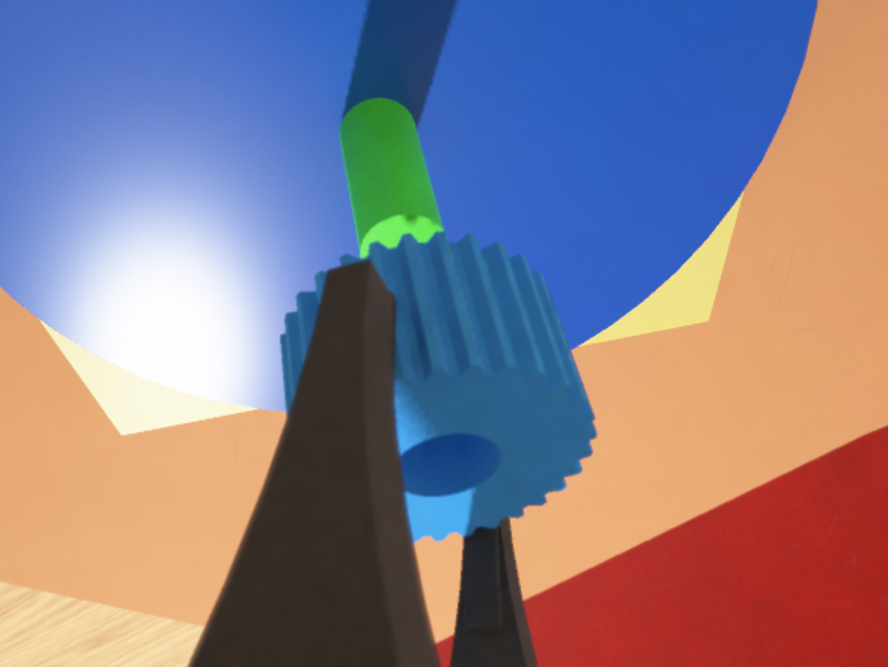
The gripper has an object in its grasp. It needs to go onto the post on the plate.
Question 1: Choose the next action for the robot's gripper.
Shift the object 0.7 mm right and 1.1 mm to the far side. Then slide it straight on.
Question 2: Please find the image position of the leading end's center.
(419, 339)
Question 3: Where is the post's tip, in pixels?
(403, 249)
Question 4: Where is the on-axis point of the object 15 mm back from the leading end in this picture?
(437, 425)
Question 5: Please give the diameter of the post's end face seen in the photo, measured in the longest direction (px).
87
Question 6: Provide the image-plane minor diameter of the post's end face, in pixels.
66
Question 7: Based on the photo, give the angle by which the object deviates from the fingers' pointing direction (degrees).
10
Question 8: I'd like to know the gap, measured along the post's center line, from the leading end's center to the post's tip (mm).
19.6
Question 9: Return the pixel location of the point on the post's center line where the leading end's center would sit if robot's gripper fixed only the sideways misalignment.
(424, 343)
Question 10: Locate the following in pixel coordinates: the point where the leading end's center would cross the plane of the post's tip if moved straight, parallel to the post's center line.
(398, 245)
